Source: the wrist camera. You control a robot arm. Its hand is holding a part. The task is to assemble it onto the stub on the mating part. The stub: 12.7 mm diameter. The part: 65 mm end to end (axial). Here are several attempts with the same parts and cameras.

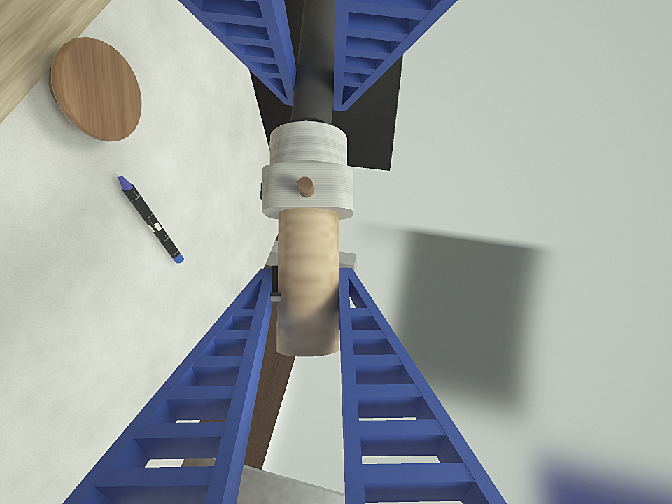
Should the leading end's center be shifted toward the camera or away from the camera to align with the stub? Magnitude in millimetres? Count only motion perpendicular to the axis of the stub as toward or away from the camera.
0.2 mm away
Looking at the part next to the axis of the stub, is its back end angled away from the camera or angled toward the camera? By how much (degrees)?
2 degrees toward
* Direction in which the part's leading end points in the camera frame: [0.00, -1.00, 0.09]
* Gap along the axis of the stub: 4.1 mm

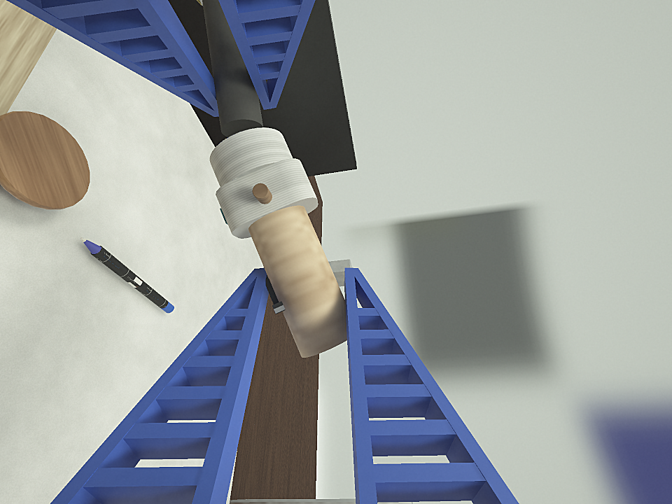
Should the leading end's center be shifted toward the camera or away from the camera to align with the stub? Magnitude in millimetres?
2.5 mm toward
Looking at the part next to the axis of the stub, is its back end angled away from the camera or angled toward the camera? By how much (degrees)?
3 degrees toward
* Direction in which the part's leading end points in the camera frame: [-0.40, -0.91, 0.09]
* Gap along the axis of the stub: 5.4 mm

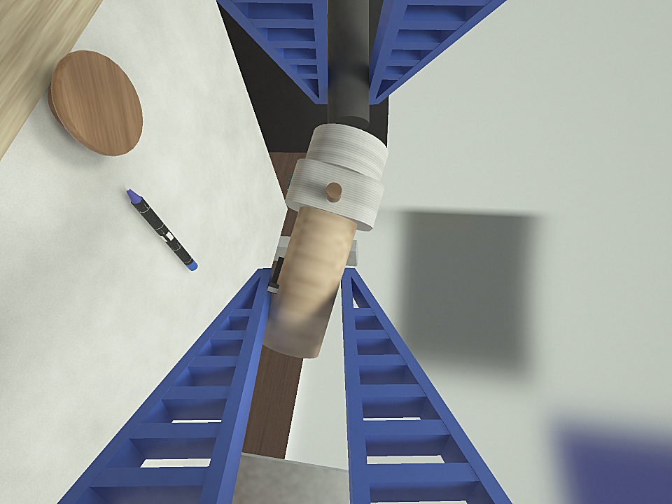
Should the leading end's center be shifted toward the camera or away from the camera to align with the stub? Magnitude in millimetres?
1.4 mm toward
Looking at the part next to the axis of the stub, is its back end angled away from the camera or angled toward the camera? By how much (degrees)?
3 degrees toward
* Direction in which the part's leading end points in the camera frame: [0.29, -0.96, 0.05]
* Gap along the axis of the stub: 5.2 mm

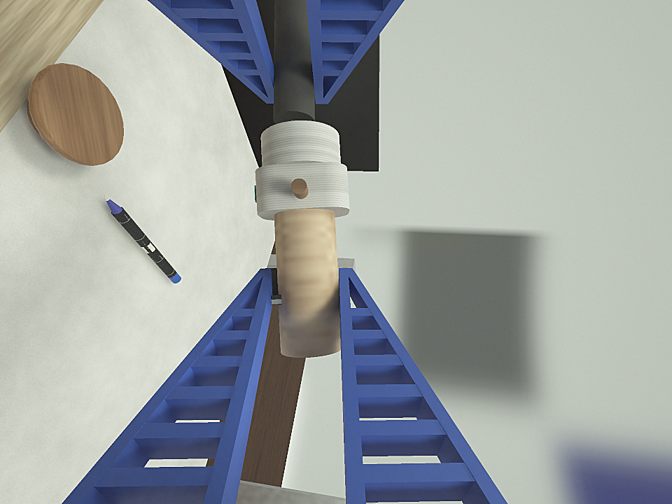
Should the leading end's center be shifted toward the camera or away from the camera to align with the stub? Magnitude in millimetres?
0.3 mm away
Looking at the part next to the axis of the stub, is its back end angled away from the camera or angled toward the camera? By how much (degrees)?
1 degree away
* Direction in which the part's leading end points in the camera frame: [-0.06, -1.00, 0.05]
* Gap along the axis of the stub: 5.2 mm

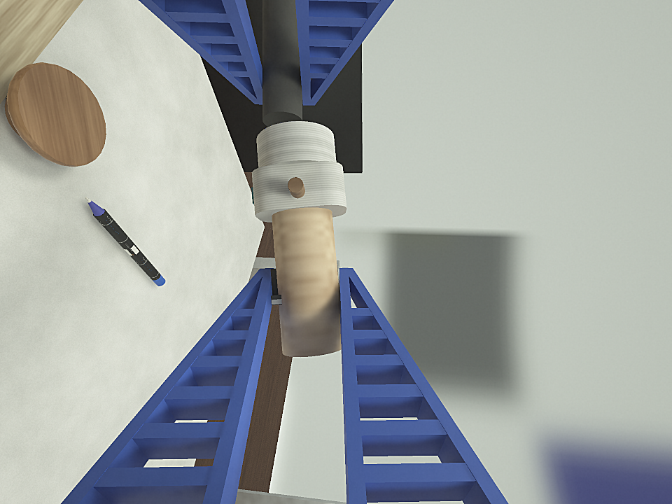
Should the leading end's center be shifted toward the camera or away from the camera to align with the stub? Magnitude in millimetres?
2.9 mm away
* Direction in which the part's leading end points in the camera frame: [-0.09, -0.99, 0.08]
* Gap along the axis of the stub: 6.9 mm
